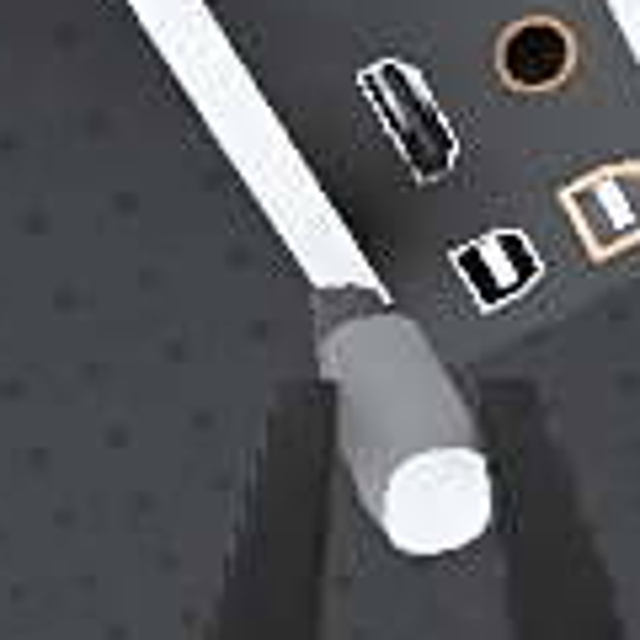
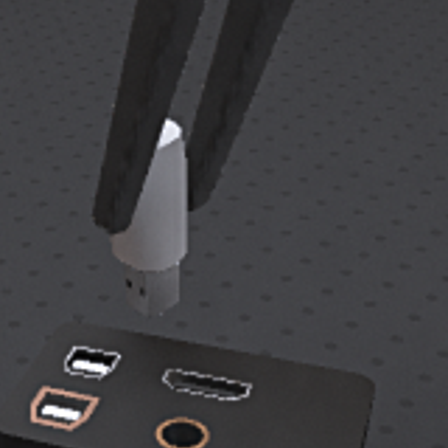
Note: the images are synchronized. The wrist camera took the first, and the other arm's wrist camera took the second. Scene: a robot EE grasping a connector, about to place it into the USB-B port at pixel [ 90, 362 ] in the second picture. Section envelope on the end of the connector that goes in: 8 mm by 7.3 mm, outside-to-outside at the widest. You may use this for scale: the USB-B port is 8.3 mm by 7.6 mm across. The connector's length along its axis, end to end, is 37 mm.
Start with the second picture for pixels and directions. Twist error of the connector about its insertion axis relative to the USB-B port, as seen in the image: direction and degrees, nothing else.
clockwise 28°

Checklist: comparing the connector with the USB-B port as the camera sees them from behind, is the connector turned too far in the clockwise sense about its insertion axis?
Yes

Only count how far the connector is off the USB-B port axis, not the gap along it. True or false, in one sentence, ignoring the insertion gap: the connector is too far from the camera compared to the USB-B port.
True, it is too far from the camera.

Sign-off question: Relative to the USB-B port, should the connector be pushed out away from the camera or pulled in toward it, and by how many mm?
In toward the camera, 14 mm

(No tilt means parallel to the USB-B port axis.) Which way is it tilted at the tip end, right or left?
right

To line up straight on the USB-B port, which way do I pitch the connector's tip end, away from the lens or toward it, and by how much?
Toward the lens, 8°

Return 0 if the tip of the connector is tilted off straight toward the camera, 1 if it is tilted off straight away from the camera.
1

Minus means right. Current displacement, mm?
-11 mm

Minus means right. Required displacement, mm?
11 mm
